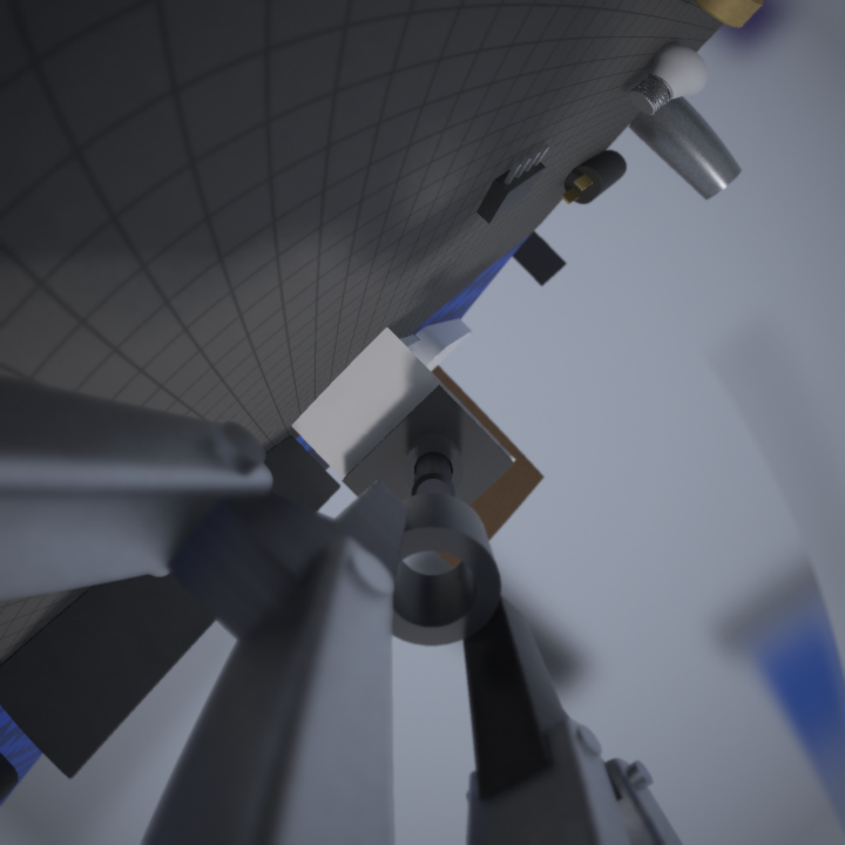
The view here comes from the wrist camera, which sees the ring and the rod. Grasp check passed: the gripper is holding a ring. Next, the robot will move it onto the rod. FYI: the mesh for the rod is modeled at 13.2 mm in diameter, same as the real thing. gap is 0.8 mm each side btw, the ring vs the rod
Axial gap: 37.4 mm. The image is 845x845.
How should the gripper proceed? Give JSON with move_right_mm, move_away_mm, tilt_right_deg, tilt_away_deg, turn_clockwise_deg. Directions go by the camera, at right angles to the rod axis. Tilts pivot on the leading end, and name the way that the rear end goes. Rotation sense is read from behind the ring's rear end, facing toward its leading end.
{"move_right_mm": 0.1, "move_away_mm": -0.1, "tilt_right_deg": 0, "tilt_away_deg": 0, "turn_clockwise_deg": 0}
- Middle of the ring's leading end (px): [432, 544]
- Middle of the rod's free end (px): [433, 495]
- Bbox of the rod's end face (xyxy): [416, 479, 450, 511]
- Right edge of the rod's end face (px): [450, 495]
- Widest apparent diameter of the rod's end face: 34 px
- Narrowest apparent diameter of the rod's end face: 32 px
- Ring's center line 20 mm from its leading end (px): [431, 590]
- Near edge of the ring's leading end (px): [432, 492]
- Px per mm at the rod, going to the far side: 3.2
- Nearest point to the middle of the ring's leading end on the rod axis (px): [432, 544]
